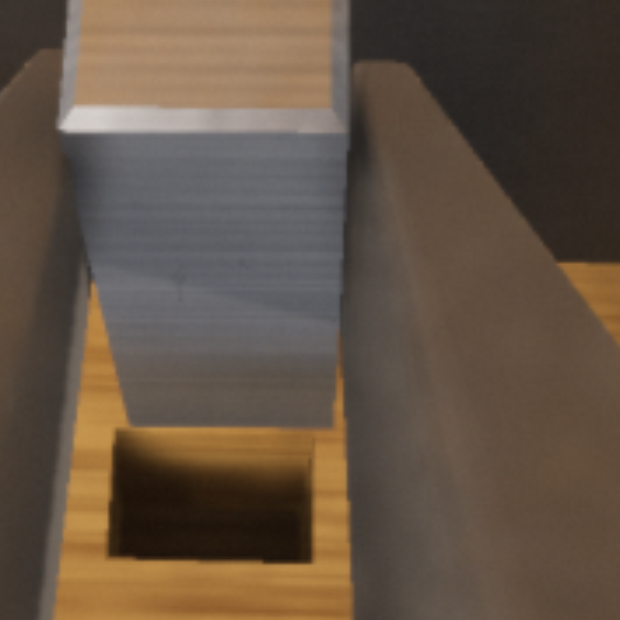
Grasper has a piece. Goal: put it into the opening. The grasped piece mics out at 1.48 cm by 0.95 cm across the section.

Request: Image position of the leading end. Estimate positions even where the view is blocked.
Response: [233, 371]
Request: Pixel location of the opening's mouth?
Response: [212, 494]
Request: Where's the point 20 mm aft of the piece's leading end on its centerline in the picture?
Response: [223, 250]
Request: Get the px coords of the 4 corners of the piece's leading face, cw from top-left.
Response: [147, 322], [322, 324], [321, 421], [142, 419]
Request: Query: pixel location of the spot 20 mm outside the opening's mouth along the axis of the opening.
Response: [216, 402]
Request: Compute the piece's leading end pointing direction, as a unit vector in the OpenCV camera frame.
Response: [0.02, 0.48, 0.88]
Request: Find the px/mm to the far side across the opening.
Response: 12.3
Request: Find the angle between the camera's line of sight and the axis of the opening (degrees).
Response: 18°
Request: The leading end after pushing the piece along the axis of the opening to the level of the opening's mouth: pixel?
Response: [229, 429]
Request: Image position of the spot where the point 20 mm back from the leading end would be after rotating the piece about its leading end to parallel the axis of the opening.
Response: [241, 252]
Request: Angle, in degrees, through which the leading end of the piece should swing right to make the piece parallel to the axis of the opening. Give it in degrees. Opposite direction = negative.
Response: -3
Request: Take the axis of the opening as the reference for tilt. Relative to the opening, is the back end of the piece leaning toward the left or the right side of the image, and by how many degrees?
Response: Toward the left side, 3 degrees
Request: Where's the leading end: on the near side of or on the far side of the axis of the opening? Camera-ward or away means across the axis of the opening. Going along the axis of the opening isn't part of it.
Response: far side
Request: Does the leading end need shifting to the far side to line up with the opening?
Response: no
